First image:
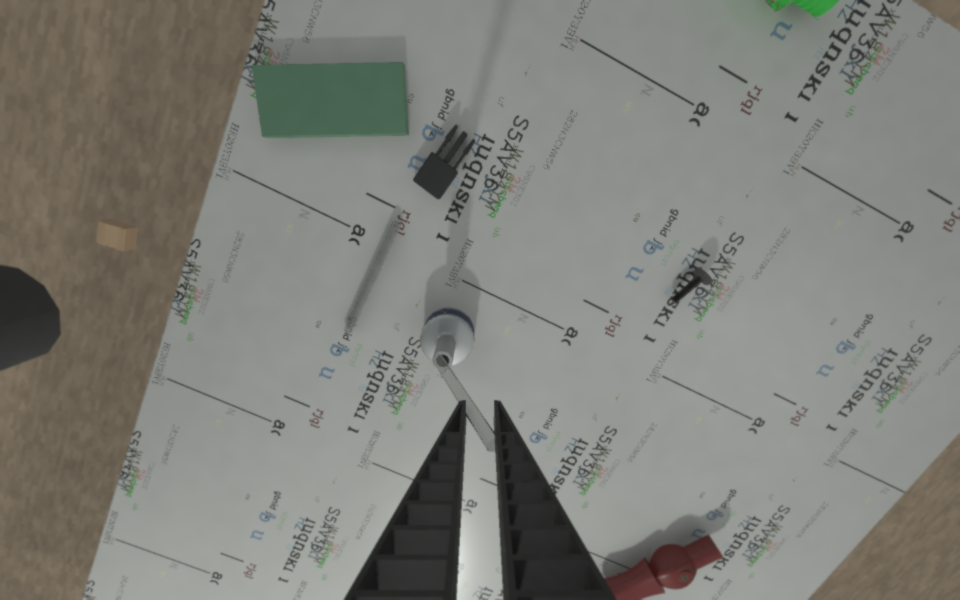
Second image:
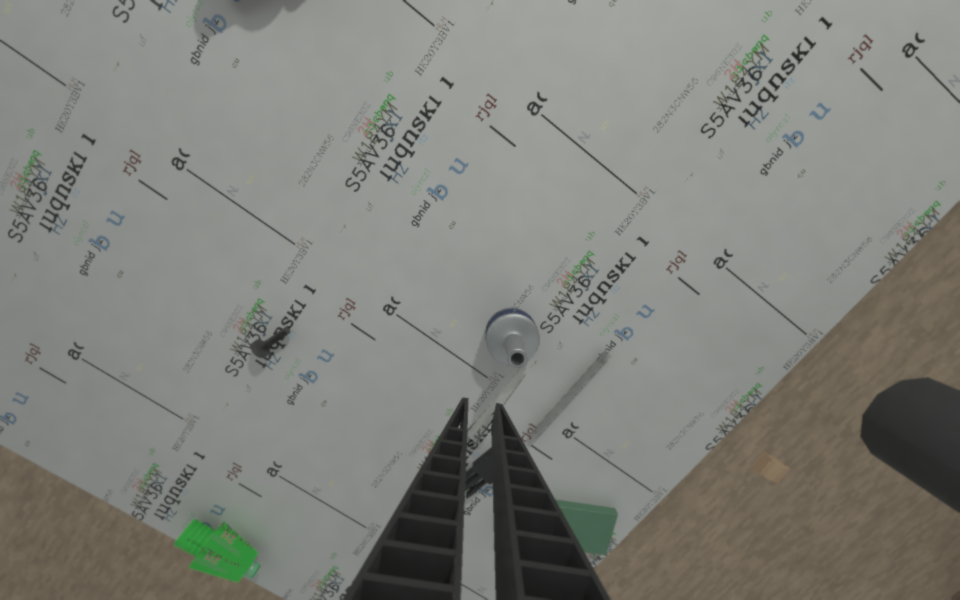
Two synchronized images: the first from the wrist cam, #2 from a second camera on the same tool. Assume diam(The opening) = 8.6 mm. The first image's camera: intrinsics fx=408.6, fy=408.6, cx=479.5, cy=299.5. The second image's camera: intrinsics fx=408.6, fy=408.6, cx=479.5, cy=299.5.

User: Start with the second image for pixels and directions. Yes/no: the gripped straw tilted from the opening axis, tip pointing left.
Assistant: No

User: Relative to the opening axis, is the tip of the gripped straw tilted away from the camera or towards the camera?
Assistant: Away

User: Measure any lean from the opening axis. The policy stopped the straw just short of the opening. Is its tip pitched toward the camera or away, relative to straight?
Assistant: Its tip is pitched away from the camera.

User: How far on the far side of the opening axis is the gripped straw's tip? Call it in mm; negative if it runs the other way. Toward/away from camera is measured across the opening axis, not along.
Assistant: 6

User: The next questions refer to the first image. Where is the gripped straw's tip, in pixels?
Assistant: [437, 358]

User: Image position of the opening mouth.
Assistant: [442, 360]

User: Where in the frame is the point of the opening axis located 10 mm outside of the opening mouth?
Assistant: [441, 367]

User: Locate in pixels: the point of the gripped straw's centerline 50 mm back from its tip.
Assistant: [462, 397]

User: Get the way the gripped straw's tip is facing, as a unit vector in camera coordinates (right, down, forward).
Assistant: [-0.35, -0.26, 0.90]

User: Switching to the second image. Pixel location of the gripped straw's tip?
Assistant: [520, 373]

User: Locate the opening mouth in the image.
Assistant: [517, 358]

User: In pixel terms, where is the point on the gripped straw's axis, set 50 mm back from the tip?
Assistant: [496, 405]

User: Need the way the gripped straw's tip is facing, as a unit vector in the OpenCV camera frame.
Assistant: [0.34, -0.15, 0.93]

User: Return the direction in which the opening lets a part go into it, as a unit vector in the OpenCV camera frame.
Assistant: [0.00, -0.24, 0.97]

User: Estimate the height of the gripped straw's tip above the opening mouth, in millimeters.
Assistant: 9 mm

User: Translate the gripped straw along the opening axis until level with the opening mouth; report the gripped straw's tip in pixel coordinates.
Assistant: [519, 367]

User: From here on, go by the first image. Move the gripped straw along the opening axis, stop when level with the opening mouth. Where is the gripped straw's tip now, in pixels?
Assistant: [438, 352]
